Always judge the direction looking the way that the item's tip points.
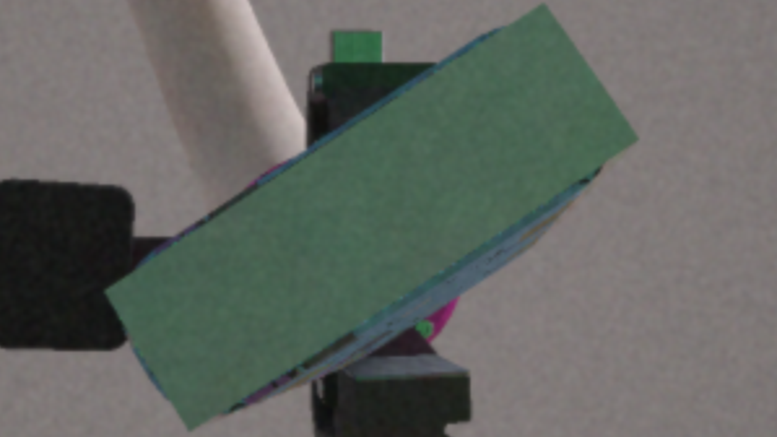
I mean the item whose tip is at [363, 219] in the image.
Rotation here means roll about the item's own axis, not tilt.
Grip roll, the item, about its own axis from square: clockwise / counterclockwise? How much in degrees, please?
32° clockwise
